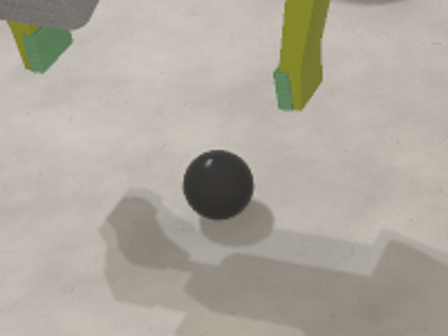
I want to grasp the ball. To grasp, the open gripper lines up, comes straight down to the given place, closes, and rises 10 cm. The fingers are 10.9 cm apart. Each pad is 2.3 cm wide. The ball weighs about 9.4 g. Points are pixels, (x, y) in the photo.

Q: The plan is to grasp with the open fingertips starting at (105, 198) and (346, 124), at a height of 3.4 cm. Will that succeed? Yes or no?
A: No
